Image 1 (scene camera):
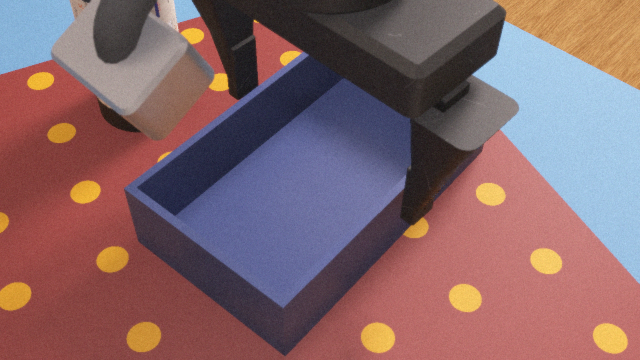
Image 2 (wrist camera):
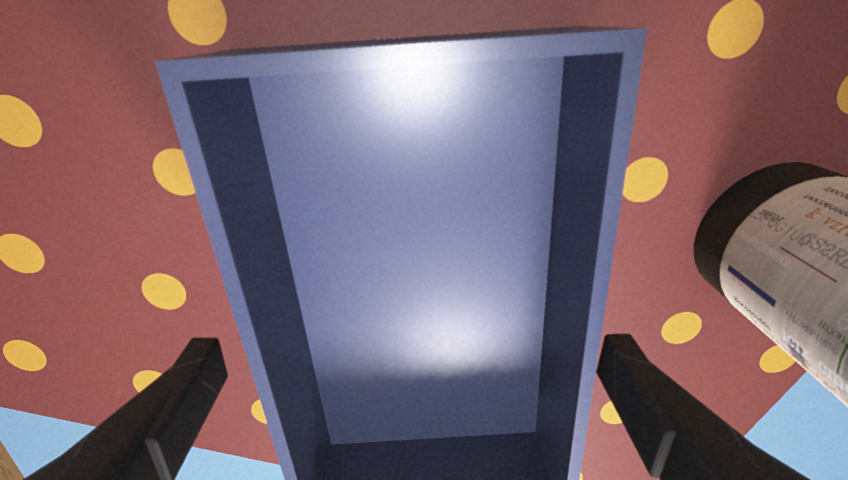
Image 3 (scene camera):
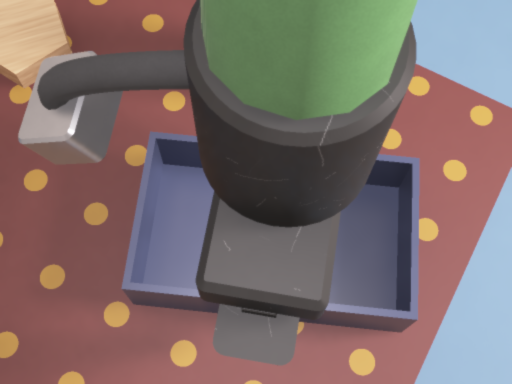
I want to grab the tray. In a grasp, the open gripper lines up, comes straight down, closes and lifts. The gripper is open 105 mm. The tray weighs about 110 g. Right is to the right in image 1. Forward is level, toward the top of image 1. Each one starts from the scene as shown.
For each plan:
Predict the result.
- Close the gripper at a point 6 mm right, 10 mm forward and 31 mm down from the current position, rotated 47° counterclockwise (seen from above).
A finger hits the tray on the way in.
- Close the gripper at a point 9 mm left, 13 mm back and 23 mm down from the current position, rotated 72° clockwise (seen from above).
A finger hits the tray on the way in.
